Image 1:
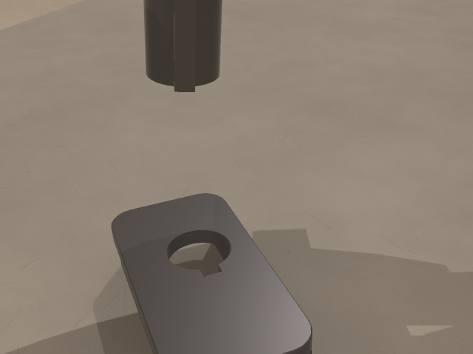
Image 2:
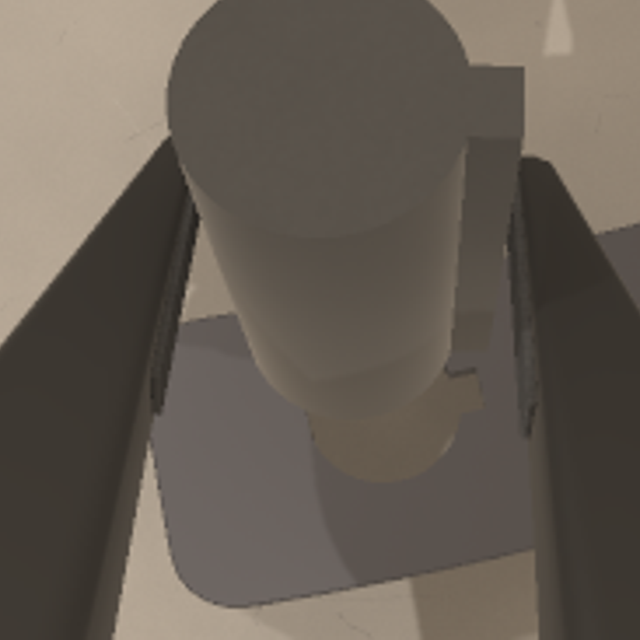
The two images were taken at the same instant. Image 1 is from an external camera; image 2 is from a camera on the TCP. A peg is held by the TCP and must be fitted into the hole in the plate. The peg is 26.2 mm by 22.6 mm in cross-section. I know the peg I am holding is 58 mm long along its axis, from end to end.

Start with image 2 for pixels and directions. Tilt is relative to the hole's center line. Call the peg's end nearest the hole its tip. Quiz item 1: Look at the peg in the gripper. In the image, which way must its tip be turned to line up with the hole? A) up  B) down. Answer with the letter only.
A

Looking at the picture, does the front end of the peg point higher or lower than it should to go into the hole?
lower

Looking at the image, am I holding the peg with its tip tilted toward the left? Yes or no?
Yes

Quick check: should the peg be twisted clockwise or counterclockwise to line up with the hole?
counterclockwise

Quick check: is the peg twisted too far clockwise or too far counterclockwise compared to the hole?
clockwise
